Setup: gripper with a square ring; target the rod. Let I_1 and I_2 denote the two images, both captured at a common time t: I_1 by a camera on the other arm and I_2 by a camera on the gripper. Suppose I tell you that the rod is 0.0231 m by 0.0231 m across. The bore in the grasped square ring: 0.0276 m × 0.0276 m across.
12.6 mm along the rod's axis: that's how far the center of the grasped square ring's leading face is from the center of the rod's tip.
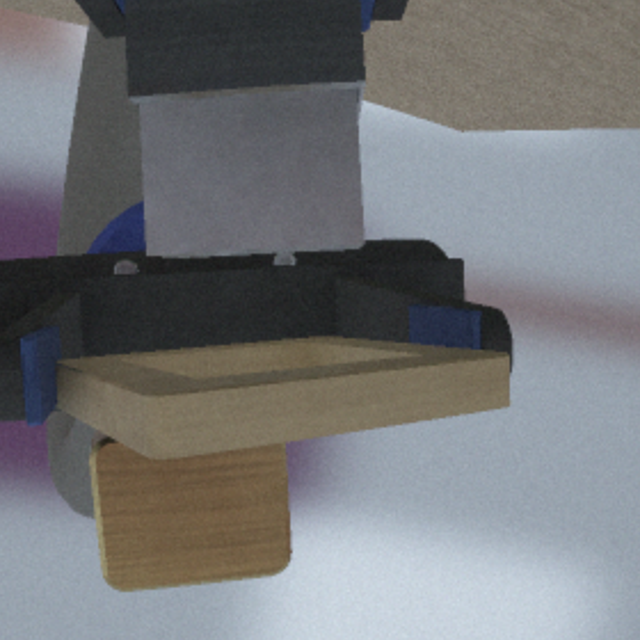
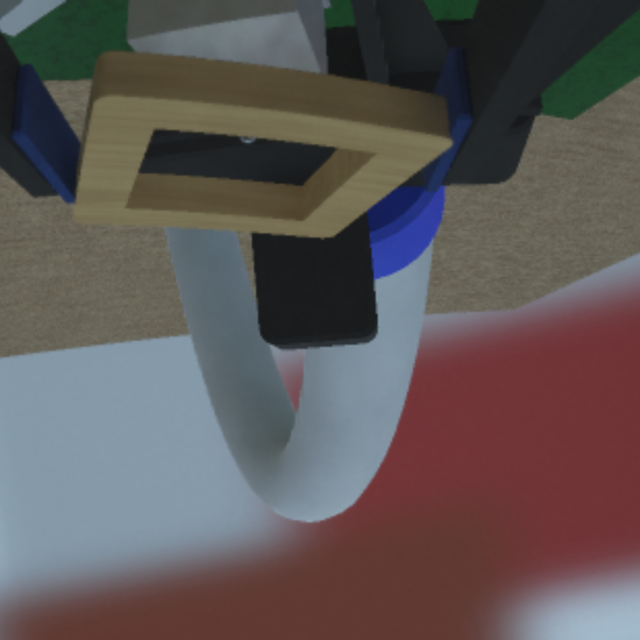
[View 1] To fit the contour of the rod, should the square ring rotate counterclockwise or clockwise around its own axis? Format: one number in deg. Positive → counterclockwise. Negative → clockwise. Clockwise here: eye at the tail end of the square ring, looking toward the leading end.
31

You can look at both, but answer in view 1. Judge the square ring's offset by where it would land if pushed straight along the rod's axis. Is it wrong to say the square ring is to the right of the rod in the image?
Yes

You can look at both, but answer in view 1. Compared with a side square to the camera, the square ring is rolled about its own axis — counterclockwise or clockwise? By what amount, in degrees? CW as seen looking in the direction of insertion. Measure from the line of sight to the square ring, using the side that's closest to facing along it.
Clockwise, 26 degrees

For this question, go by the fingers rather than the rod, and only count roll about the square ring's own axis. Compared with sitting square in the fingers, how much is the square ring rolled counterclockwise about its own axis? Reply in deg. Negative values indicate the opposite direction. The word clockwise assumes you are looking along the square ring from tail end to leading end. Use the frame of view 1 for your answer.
-19
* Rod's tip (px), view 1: (263, 251)
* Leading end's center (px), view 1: (261, 357)
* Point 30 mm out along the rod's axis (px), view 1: (275, 499)
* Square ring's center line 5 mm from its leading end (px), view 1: (264, 398)
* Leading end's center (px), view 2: (239, 141)
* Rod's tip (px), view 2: (234, 65)
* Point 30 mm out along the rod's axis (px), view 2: (235, 262)
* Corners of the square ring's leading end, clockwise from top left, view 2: (98, 48), (454, 97), (329, 206), (73, 188)
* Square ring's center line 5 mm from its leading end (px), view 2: (240, 174)
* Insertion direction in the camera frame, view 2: [-0.01, -1.00, -0.01]
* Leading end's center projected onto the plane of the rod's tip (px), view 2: (239, 64)
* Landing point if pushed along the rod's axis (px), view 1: (256, 251)

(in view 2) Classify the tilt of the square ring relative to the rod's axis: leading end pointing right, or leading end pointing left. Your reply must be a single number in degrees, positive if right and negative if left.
0
